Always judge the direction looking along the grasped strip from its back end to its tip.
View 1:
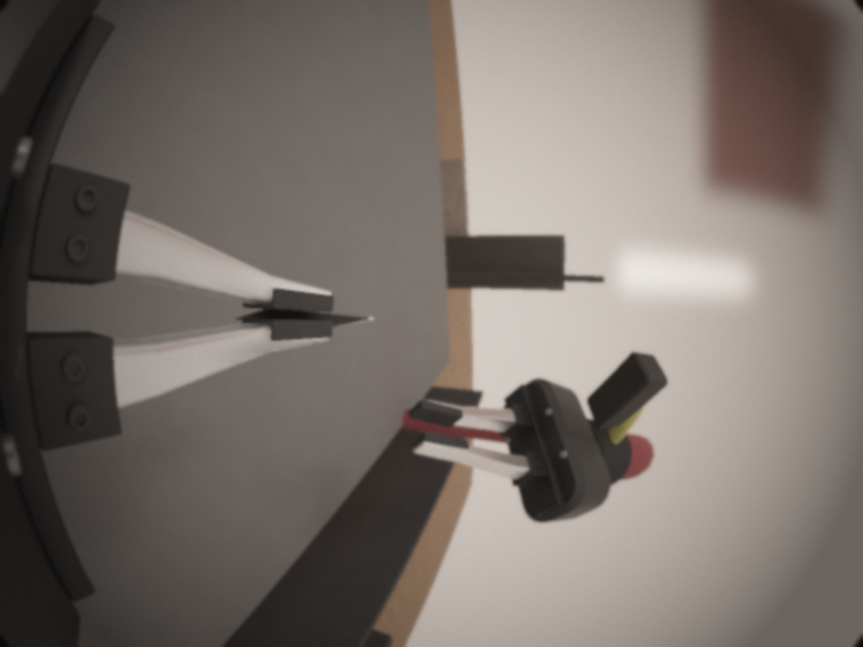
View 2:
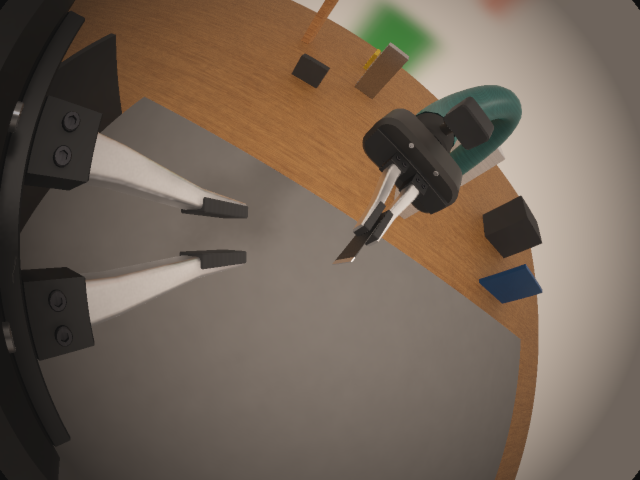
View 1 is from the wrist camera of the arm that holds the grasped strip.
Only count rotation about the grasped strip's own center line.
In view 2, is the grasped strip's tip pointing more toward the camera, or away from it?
toward
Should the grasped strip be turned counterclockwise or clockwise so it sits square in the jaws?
clockwise
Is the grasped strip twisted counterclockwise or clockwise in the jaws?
counterclockwise
